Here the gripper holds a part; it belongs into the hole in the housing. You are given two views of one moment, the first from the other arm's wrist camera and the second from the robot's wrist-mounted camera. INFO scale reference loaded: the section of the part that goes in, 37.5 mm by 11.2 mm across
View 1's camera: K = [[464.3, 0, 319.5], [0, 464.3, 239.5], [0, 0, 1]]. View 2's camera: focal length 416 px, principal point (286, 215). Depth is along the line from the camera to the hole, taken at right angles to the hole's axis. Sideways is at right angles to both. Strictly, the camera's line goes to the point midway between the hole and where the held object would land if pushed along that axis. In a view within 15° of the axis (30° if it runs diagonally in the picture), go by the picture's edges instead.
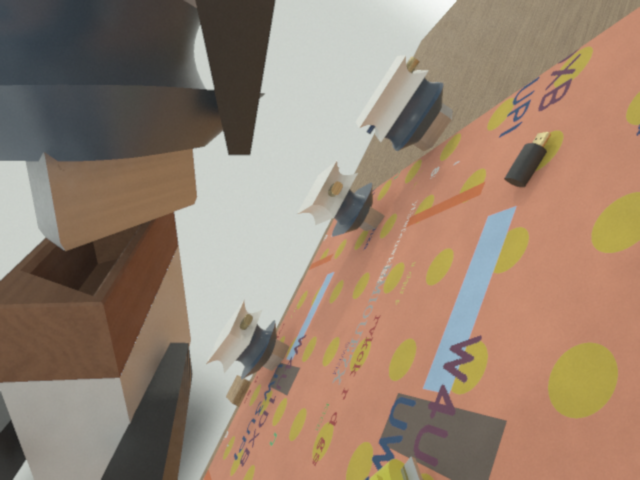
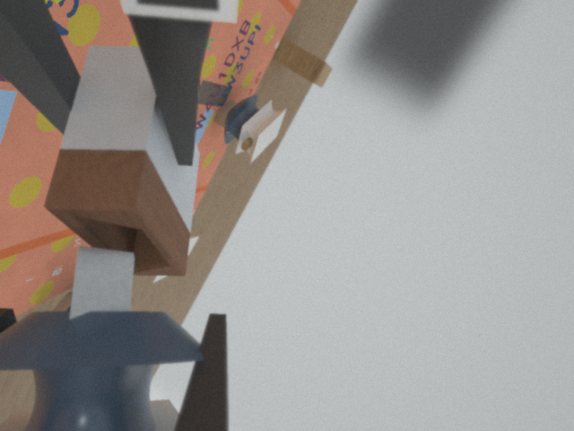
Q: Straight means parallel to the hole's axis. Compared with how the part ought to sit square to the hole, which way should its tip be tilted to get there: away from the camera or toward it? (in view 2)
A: Away from the camera

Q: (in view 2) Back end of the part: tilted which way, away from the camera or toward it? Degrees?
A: Away from the camera, 9°

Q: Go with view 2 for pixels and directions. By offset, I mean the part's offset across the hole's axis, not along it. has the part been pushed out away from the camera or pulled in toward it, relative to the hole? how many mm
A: pushed out away from the camera, 2 mm

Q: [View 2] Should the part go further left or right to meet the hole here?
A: right

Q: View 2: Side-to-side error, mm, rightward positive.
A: -4 mm

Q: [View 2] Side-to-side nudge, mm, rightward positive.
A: 4 mm

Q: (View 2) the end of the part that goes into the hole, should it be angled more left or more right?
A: right

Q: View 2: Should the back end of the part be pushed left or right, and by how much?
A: Left, 5°

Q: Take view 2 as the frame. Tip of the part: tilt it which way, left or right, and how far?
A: 5° to the right
